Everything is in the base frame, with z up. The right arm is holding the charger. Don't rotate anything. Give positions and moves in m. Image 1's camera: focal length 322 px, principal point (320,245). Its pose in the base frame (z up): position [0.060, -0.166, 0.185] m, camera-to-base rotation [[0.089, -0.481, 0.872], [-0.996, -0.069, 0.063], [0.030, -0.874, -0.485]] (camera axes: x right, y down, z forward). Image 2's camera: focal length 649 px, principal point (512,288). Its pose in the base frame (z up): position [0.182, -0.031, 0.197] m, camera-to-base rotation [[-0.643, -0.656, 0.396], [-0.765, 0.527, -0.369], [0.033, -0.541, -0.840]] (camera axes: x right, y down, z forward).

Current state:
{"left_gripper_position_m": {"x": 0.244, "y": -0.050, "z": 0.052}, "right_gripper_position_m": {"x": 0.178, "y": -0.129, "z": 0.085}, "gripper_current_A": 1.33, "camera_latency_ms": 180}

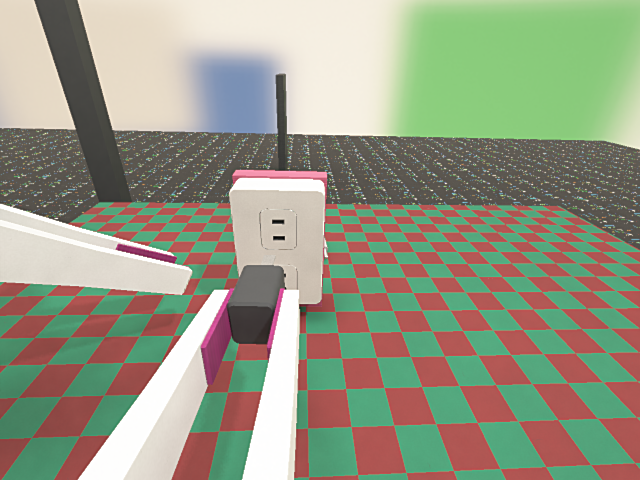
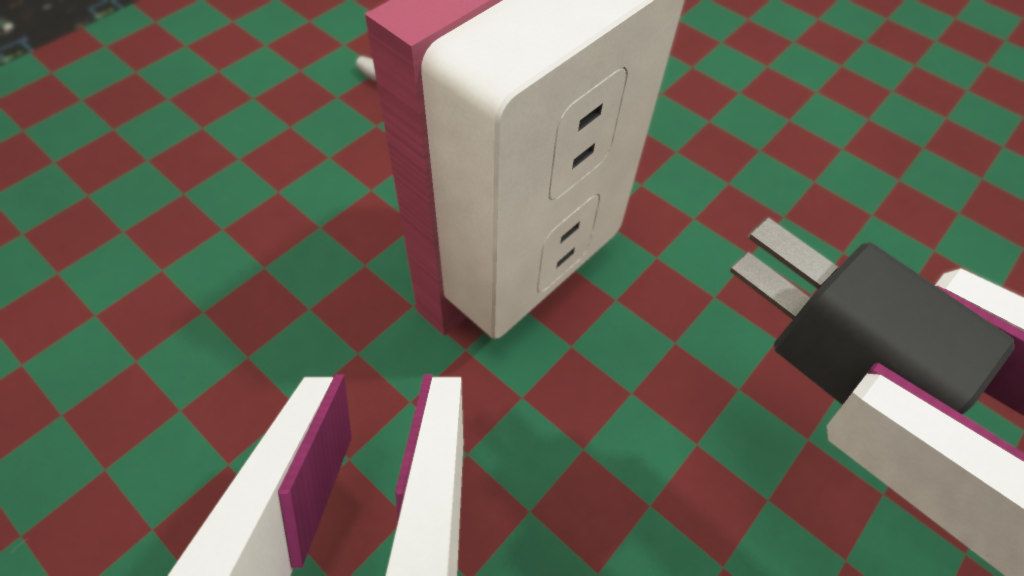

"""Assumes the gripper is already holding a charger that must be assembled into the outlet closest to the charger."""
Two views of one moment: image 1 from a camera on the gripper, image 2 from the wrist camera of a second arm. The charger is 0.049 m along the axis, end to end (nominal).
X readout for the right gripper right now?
0.178 m
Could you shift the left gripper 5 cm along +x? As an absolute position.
{"x": 0.294, "y": -0.050, "z": 0.052}
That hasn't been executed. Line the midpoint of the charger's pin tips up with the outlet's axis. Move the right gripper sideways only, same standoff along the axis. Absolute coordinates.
{"x": 0.178, "y": -0.129, "z": 0.085}
